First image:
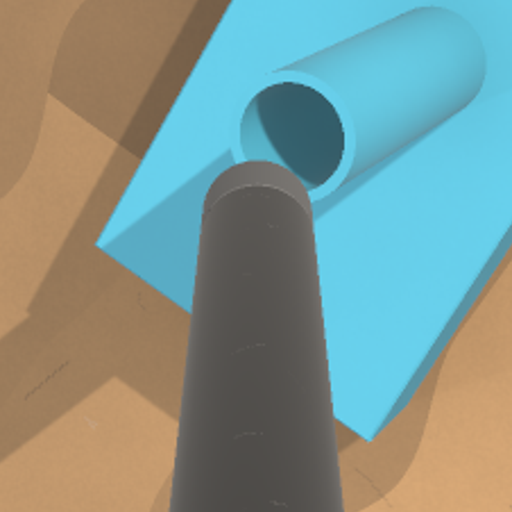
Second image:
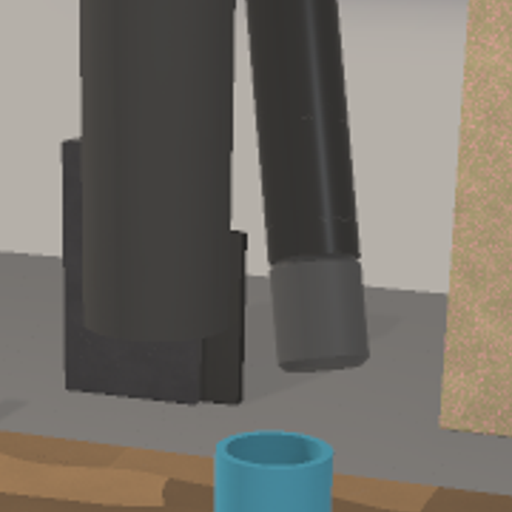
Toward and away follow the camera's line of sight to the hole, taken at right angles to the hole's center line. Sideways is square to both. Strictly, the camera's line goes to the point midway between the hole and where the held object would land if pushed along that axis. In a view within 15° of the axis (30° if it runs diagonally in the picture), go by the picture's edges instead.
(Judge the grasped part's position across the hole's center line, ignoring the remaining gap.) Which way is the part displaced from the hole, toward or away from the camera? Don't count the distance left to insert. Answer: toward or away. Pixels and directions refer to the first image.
away

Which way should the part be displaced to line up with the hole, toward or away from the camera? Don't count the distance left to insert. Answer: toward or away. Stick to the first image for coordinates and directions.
toward

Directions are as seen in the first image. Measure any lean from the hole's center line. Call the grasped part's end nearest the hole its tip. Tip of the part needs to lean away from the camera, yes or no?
No

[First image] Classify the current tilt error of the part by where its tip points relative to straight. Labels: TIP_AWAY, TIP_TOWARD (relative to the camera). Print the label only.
TIP_AWAY

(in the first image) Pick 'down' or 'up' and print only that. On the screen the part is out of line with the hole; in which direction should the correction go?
up

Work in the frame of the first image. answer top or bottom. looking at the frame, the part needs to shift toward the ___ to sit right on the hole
top

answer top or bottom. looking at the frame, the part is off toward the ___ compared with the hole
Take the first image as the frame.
bottom

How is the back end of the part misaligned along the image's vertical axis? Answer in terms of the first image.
Tilted down

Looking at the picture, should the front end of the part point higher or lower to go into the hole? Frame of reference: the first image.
lower

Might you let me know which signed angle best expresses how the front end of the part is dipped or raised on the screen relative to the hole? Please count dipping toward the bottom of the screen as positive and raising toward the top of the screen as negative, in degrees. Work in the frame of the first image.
-11°
